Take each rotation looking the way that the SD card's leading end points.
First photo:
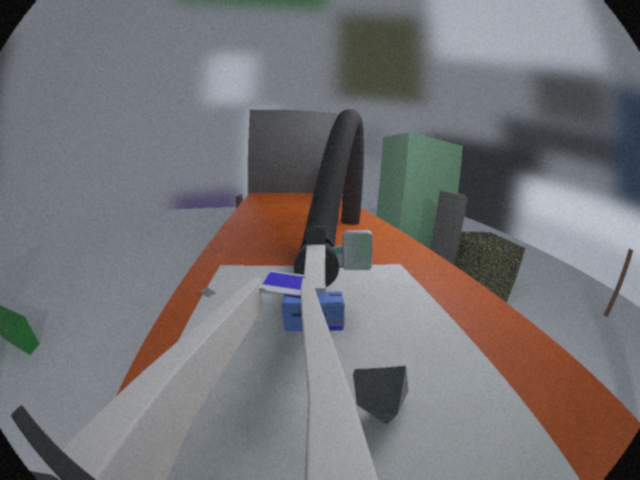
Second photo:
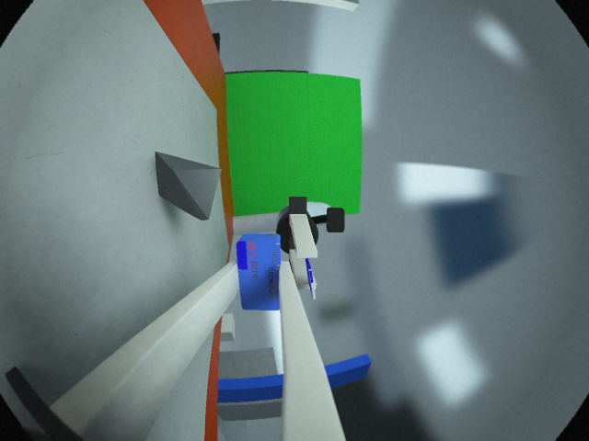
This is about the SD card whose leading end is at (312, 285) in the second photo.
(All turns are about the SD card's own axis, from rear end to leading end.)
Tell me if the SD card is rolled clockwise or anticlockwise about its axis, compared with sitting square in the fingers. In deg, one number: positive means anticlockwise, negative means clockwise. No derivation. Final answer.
-8.9
